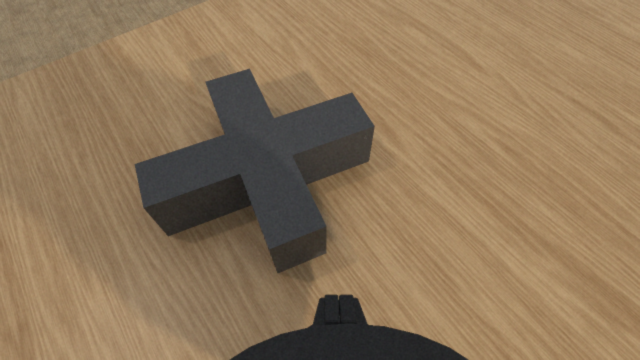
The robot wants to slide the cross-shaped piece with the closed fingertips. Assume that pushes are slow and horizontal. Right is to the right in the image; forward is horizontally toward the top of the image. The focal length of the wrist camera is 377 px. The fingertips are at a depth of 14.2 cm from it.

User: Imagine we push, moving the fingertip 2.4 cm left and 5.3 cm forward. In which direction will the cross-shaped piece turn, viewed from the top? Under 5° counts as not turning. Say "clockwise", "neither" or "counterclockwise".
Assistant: neither
